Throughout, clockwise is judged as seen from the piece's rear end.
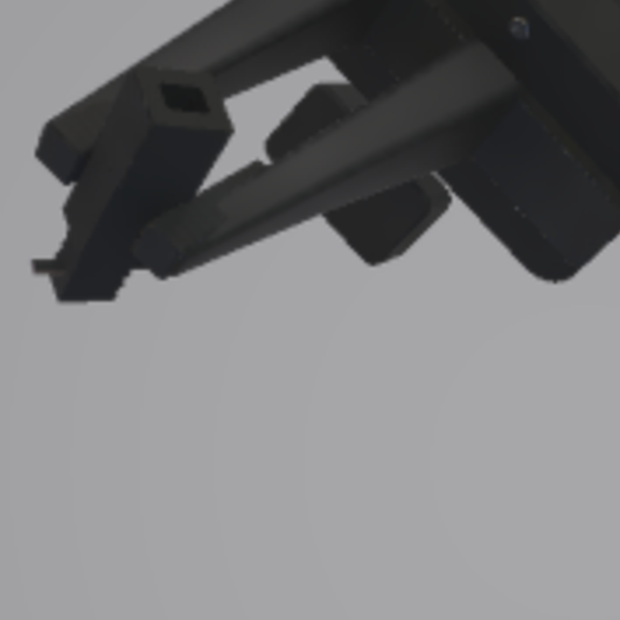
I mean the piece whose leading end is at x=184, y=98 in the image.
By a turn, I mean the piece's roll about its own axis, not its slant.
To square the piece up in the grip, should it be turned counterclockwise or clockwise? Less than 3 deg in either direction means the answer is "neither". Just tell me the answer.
clockwise
